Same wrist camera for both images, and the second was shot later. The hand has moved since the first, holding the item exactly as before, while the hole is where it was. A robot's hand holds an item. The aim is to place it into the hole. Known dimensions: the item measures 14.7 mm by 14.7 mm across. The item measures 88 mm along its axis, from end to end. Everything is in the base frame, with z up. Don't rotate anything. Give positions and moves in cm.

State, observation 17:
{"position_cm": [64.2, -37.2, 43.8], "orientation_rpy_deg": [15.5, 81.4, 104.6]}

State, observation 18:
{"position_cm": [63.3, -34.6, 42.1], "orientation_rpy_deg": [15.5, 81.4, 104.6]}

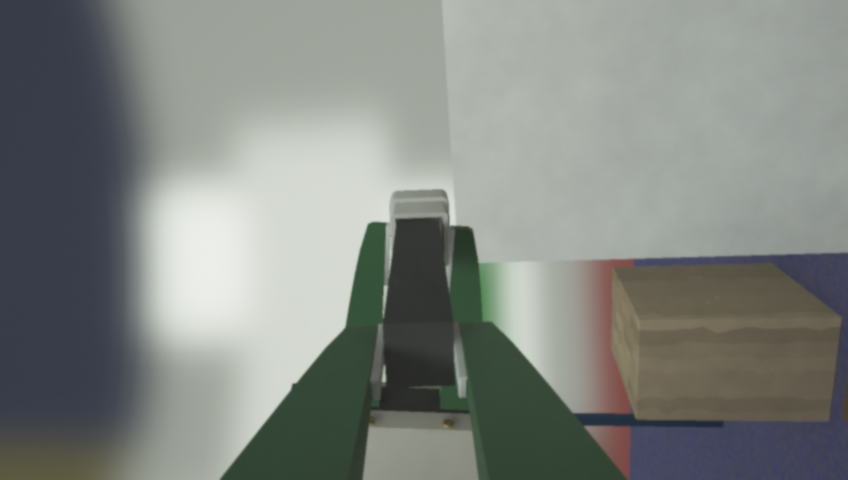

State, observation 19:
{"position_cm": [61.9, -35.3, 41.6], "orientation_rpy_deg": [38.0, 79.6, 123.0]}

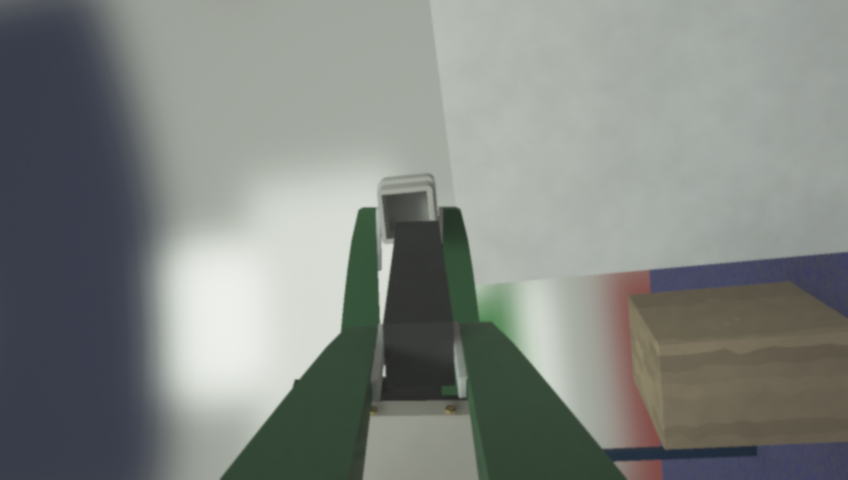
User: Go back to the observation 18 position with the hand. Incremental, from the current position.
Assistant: [1.4, 0.7, 0.5]
